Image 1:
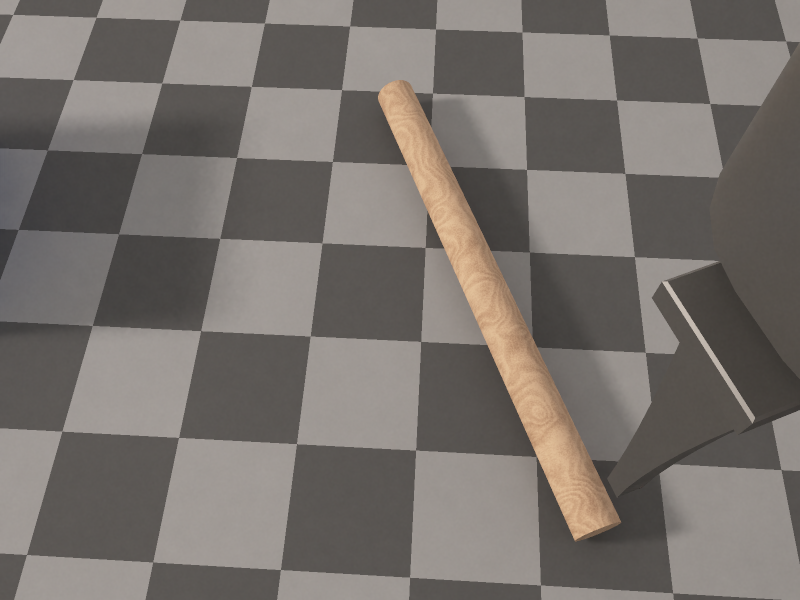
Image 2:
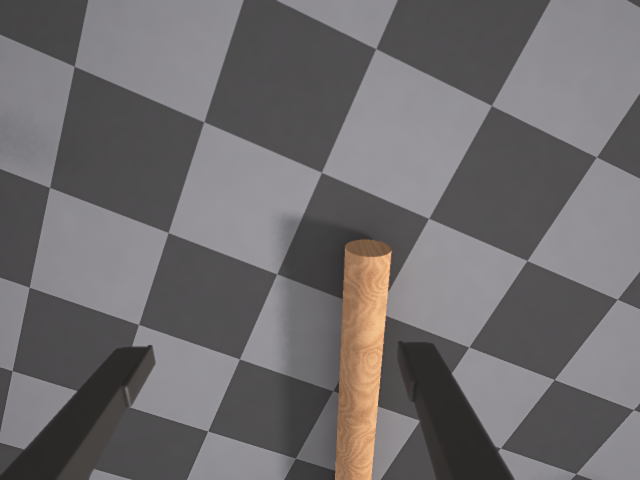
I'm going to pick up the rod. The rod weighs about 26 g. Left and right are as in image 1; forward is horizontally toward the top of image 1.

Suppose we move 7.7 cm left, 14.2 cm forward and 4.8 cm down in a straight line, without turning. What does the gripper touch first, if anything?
Nothing
